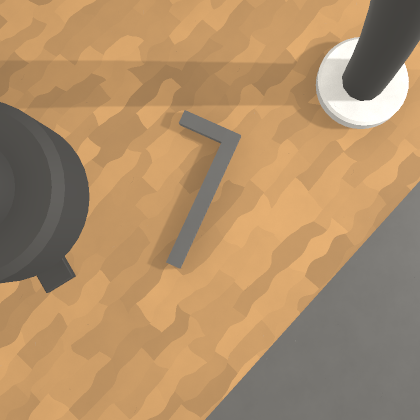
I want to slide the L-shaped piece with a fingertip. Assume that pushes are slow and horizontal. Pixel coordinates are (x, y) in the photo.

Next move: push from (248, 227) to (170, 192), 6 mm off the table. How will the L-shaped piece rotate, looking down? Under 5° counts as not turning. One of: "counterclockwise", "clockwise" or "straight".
clockwise
